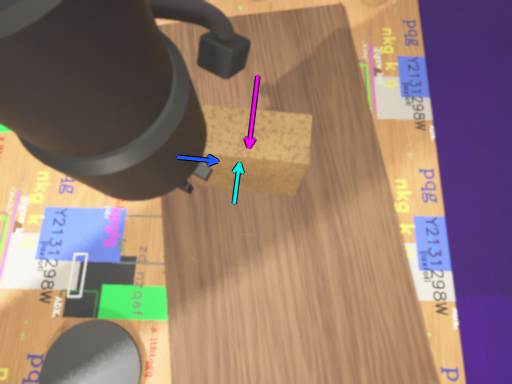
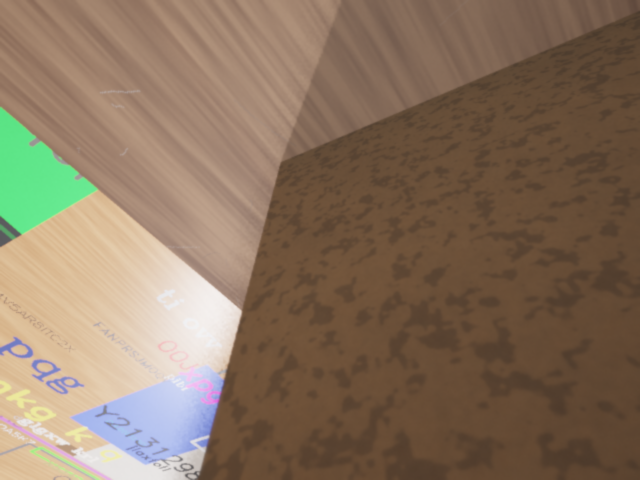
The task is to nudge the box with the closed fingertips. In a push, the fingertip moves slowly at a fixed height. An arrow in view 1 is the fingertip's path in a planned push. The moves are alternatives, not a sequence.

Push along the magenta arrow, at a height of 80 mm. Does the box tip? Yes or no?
Yes

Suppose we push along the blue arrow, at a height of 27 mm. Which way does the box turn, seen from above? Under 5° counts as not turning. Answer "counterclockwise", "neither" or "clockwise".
neither
